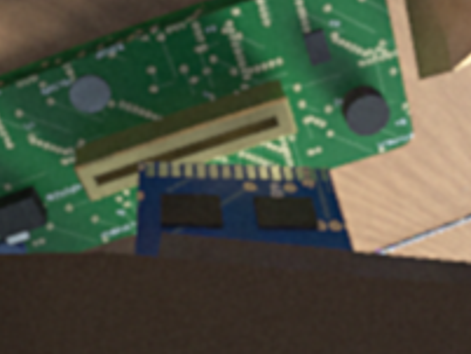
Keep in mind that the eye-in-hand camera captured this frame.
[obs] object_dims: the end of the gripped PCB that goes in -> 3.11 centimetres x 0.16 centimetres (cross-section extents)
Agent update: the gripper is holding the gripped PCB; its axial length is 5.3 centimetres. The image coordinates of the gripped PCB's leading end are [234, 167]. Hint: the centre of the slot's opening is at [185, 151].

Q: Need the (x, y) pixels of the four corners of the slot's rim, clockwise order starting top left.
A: [92, 176], [276, 115], [280, 126], [97, 187]
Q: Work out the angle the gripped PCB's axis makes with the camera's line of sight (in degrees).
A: 34°
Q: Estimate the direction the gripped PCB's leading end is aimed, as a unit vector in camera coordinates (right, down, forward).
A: [-0.12, -0.61, 0.78]
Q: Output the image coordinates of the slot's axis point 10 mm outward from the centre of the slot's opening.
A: [189, 185]
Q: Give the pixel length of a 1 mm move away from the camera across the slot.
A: 5.2
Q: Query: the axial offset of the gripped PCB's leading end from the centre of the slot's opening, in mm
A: 3 mm
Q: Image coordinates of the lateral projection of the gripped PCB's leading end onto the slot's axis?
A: [186, 160]
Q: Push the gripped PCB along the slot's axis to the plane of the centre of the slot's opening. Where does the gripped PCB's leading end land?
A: [232, 158]
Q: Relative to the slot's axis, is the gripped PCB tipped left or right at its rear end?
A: Left
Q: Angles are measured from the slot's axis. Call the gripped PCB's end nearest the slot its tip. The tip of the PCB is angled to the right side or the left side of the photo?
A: It is angled to the right side.
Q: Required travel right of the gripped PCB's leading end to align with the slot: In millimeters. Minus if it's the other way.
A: -7
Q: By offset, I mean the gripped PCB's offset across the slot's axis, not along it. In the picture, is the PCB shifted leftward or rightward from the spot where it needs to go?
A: It's shifted rightward.
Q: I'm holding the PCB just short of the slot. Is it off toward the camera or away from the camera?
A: It's off away from the camera.
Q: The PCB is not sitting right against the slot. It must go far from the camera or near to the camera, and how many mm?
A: Near to the camera, by 3 mm.
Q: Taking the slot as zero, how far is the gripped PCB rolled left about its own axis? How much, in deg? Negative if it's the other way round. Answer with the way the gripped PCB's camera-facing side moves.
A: -22
